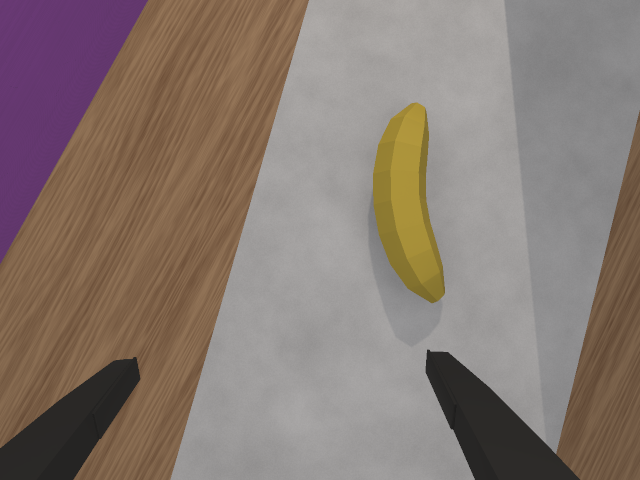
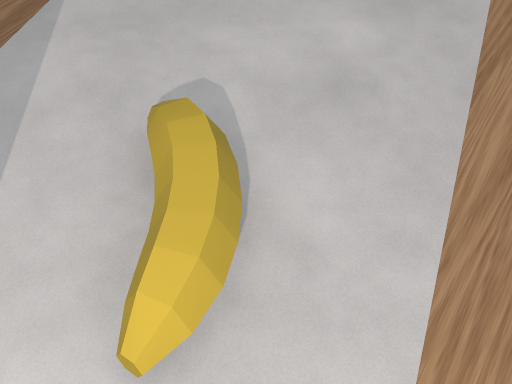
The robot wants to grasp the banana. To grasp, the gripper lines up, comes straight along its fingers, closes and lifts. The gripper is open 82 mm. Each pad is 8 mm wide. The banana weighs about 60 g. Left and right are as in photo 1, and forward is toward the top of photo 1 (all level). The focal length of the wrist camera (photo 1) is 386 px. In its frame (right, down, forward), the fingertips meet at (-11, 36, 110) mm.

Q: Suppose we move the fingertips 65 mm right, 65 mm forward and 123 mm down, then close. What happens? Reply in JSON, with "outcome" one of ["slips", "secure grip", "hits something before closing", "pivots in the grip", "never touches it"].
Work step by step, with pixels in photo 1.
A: Open fingertips: (340, 202) and (473, 199)
Their height above the table: 11 mm
Way in: clear.
The fingers overlap it by 19 mm from their tips.
Width at the pads: 32 mm
Once gripped, the pads press on it about 5° from head-on.
Weight: about 60 g
Center of mass: (406, 201)
The pads can hold that.
Answer: {"outcome": "secure grip"}

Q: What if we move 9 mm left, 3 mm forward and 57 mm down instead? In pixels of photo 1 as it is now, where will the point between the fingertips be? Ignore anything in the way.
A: (273, 321)

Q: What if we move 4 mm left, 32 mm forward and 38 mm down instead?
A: (280, 254)
